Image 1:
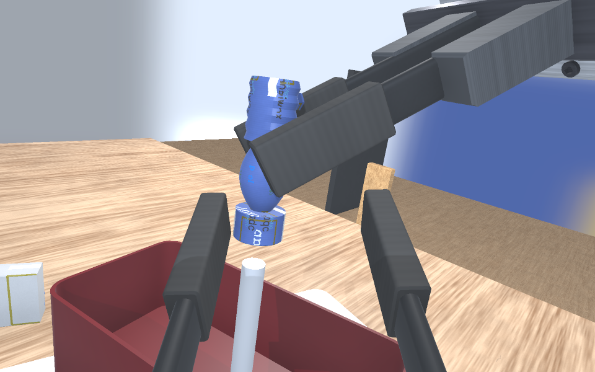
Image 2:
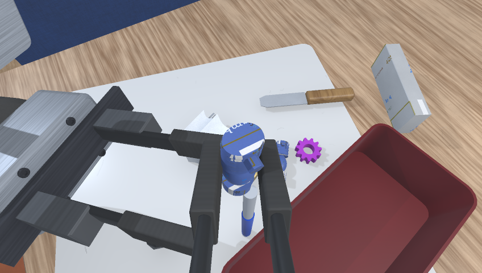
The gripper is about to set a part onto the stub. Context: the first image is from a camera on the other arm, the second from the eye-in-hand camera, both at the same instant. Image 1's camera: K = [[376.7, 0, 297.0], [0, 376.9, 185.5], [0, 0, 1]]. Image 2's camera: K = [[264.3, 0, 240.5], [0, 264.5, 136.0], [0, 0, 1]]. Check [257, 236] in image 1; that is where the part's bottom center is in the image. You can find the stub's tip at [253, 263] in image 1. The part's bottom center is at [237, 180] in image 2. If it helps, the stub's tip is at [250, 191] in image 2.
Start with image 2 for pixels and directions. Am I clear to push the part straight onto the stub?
Not yet. Swing the part's back end 3° left, pivoting on its bottom. Move the part 6.7 mm right and 1.4 mm toward the camera. Then slide it straight on.
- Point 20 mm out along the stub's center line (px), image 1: [260, 206]
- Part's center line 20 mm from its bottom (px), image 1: [265, 172]
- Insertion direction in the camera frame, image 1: [-0.14, 0.95, 0.29]
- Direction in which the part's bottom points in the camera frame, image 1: [-0.13, 0.96, 0.23]
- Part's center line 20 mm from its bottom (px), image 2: [239, 166]
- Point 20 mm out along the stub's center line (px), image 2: [251, 179]
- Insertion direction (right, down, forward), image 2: [0.00, 0.46, 0.89]
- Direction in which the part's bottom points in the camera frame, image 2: [-0.05, 0.45, 0.89]
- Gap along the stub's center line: 12.9 mm
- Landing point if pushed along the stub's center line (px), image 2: [237, 188]
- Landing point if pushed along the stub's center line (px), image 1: [253, 274]
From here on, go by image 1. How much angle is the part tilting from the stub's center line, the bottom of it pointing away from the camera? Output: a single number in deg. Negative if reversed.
-3
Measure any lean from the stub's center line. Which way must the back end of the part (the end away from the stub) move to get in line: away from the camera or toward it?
Toward it
